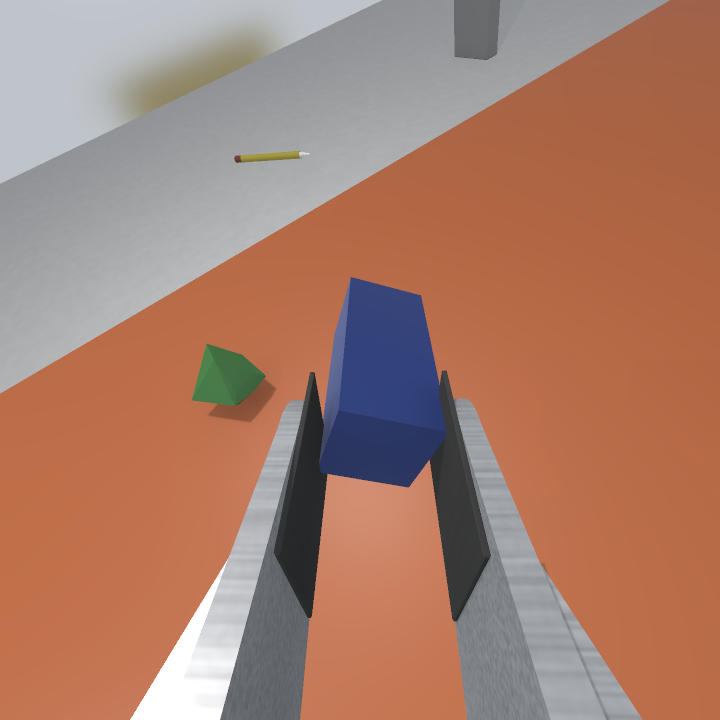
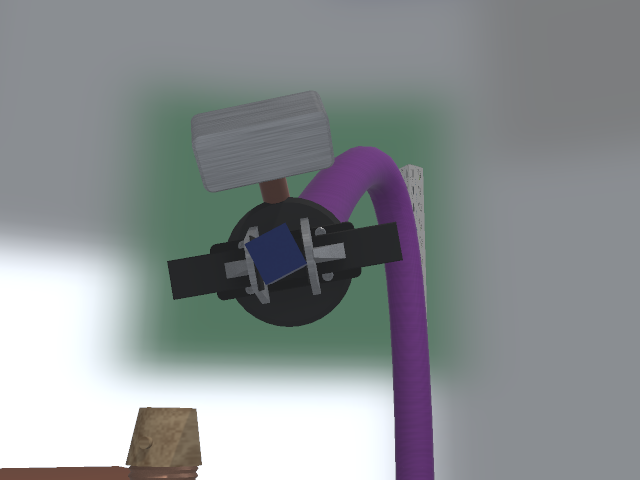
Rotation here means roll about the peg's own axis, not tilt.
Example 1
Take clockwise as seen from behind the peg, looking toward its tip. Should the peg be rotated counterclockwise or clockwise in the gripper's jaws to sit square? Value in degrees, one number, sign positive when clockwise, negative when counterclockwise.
-18
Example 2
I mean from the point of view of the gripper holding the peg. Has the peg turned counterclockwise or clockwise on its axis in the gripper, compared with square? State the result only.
Clockwise
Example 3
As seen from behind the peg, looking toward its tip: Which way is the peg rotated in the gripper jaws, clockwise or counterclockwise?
Clockwise
